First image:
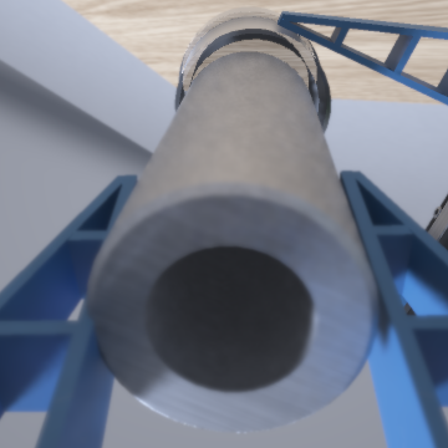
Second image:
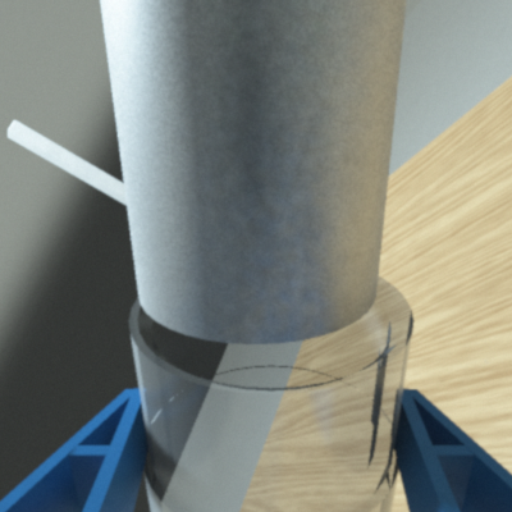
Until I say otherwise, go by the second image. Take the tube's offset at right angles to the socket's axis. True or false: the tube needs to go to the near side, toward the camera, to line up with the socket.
True

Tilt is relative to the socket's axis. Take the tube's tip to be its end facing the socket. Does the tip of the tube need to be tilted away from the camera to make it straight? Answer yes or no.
yes

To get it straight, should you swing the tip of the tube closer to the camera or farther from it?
farther

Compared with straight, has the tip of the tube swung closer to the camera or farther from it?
closer

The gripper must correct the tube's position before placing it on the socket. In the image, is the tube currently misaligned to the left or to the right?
To the left

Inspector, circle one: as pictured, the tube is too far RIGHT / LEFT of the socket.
Left
